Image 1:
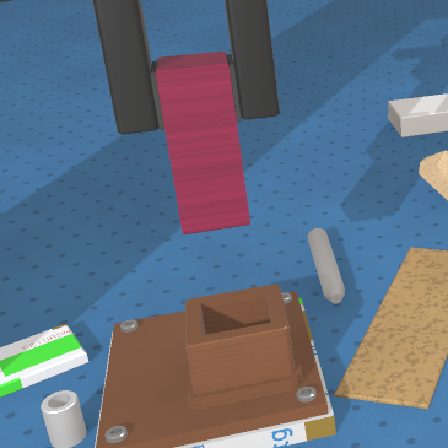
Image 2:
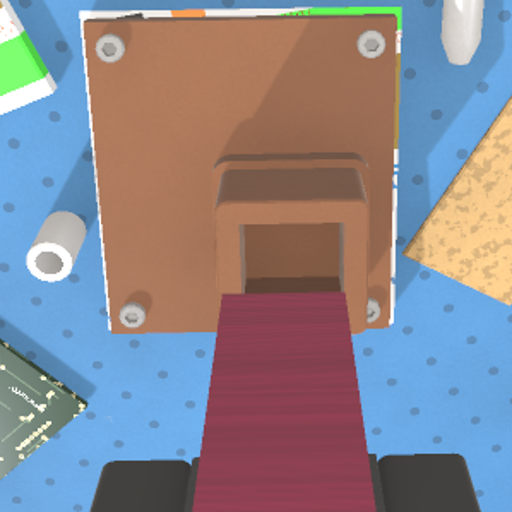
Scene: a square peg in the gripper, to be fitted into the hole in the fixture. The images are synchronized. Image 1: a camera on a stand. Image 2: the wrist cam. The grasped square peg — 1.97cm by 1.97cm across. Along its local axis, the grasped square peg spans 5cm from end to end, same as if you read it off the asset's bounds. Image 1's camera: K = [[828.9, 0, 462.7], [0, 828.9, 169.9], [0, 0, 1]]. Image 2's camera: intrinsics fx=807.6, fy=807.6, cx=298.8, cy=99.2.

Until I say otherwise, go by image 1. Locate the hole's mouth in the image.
[235, 312]

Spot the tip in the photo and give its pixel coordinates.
[216, 218]

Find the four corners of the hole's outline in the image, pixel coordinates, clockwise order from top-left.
[200, 303], [266, 291], [272, 322], [201, 335]

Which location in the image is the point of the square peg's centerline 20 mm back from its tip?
[206, 157]

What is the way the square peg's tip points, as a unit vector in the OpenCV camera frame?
[0.04, 0.94, 0.35]

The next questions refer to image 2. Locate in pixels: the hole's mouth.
[292, 270]

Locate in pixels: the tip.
[284, 343]

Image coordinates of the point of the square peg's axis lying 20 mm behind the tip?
[285, 426]

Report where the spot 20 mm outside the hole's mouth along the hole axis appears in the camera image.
[293, 326]

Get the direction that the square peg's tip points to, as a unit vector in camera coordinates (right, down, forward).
[-0.02, -0.29, 0.96]

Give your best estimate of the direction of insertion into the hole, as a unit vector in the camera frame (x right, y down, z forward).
[-0.02, -0.29, 0.96]

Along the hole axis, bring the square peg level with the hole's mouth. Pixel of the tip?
[284, 253]

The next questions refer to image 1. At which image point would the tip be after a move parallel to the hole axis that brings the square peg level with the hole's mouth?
[229, 307]

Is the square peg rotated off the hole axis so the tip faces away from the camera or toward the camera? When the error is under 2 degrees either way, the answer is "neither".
neither

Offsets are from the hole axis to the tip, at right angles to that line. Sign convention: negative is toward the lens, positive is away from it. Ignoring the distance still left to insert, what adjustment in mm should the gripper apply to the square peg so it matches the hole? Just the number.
-4

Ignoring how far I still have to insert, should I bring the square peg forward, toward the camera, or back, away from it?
I should bring it forward.

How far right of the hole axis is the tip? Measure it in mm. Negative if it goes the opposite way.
-2

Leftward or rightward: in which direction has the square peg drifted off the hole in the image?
Leftward

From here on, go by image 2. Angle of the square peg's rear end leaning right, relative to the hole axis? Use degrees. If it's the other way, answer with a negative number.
0.0

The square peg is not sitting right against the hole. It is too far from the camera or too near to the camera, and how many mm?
Too near to the camera, by 4 mm.
